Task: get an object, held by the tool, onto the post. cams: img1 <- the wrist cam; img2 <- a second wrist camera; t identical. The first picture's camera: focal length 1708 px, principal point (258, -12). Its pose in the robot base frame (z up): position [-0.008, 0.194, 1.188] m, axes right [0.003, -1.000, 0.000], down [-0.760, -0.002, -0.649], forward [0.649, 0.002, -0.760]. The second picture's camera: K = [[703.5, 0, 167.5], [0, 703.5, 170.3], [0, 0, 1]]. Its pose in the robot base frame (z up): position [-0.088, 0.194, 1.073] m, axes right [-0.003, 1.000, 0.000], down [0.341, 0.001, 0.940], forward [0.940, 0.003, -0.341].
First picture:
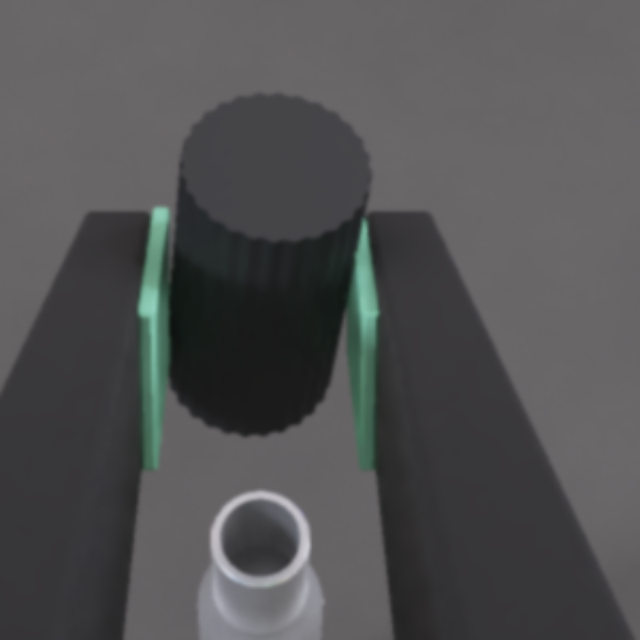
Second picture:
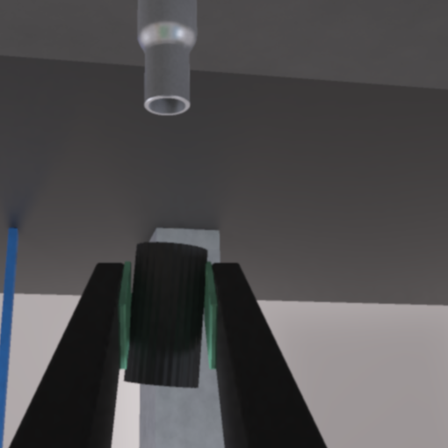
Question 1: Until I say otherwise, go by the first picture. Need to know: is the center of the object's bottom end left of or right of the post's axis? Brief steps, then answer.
Leading end at (248, 362), post at (260, 537)
Gap along the axis ≈ 35.2 mm
Pushed straight on, it lands at (249, 509)
Its miss has a component of 10.4 px left
Scale that way ≈ 8.69 px/mm
Offset = 10.4 / 8.69 = 1.2 mm
Answer: Left

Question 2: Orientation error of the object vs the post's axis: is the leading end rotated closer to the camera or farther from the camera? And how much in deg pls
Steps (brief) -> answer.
Leading end at (248, 362)
30 mm back along its center line: (275, 170)
If it were straight, that would be at (246, 195)
The difference has a component of 25.9 px farther from the camera
At about 9.57 px/mm, that's 25.9 / 9.57 = 2.7 mm
Its rear end leans asin(2.7 / 30) = 5° that way, so its leading end points closer to the camera
Answer: 5 degrees closer

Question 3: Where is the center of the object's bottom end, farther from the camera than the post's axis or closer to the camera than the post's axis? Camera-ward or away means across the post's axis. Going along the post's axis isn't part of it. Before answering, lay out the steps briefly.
The first picture: leading end at (248, 362), post at (260, 537)
The second picture: leading end at (172, 248), post at (167, 106)
Let g be the gap along the axis, d the offset away from the first picture's camera, and s the offset to the right in the first picture
s ≈ -1.2 mm
In the first picture it looks 16.6 mm out along the axis: 0.39 g + 0.92 d + 0.01 s = 16.6
In the second picture it looks 33.3 mm out along the axis: 0.9 g + 0.43 d = 33.3
Solving: g = 35.6 mm, d = 3.0 mm
Answer: Farther

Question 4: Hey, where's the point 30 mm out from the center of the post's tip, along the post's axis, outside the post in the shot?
(260, 417)

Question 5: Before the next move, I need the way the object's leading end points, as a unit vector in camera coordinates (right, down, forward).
[-0.08, 0.71, 0.70]

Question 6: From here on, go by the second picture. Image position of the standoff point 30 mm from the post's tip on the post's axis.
(167, 222)

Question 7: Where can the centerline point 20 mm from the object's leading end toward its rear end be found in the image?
(165, 334)

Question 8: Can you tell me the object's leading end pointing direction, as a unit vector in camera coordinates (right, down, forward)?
[0.08, -0.96, 0.25]

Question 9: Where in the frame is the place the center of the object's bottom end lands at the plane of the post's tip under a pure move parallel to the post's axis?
(171, 111)

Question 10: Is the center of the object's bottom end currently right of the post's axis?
Yes

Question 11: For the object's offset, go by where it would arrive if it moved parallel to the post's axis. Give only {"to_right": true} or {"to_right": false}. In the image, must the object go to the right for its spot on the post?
{"to_right": false}

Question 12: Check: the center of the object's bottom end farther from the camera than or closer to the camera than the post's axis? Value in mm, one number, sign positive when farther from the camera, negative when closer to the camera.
3.3

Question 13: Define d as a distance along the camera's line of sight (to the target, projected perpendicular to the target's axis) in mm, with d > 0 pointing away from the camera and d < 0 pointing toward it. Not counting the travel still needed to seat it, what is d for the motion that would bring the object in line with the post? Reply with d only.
-3.3

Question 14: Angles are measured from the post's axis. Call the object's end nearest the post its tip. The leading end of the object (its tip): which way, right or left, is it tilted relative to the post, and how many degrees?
Right, 5°

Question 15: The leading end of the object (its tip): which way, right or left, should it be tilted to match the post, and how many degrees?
Left, 5°
